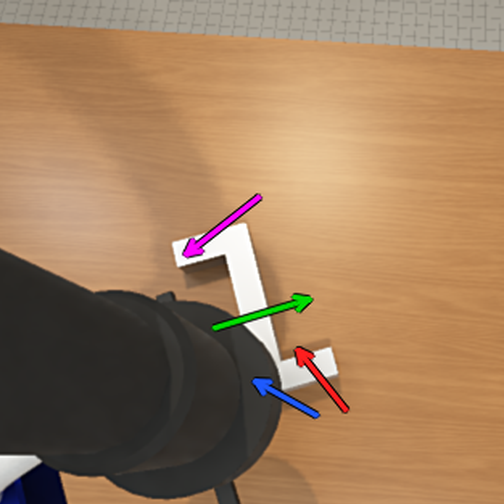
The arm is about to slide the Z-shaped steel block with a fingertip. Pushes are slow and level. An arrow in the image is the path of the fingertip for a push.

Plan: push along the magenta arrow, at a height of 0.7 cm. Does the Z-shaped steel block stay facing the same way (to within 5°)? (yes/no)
no
